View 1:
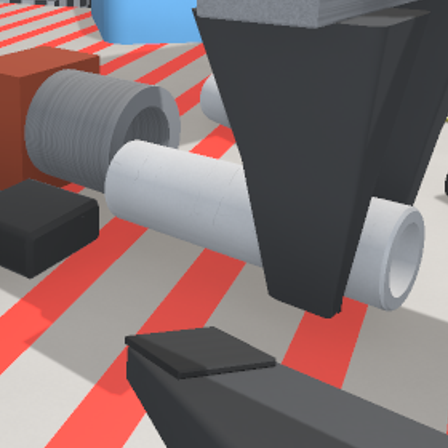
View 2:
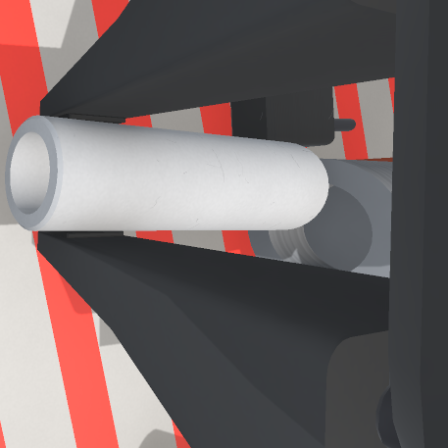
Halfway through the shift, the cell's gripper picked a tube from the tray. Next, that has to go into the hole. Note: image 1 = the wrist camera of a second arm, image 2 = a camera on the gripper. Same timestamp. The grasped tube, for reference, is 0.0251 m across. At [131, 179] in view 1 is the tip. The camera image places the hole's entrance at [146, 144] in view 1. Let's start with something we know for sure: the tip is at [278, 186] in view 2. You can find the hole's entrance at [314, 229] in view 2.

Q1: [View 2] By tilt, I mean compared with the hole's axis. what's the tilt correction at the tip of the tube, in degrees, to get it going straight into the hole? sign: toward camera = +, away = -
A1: +2°

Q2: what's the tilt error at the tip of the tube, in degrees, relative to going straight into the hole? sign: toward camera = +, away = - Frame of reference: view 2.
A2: -2°

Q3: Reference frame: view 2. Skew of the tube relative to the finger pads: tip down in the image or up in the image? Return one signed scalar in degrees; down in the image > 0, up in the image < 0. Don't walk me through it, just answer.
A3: +1

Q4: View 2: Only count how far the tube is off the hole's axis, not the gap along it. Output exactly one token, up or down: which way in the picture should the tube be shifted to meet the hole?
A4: down

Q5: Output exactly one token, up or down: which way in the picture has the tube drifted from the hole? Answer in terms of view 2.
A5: up

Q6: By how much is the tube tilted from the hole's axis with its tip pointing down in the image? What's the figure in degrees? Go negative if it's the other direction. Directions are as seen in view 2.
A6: +1

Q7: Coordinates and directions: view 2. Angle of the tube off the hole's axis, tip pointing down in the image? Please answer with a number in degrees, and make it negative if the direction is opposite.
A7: +1

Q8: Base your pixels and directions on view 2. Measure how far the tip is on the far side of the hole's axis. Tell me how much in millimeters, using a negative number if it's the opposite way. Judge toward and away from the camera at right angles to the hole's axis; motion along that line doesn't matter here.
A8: +7.0

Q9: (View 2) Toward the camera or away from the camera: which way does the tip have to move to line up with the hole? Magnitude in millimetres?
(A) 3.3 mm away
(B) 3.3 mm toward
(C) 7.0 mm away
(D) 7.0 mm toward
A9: D
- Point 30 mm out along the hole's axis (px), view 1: [230, 167]
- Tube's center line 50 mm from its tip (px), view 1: [281, 223]
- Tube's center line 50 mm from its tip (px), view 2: [140, 178]
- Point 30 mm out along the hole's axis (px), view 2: [232, 232]
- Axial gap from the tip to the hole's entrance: 2.8 mm
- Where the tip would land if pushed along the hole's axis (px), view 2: [285, 186]
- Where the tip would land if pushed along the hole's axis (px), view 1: [123, 177]
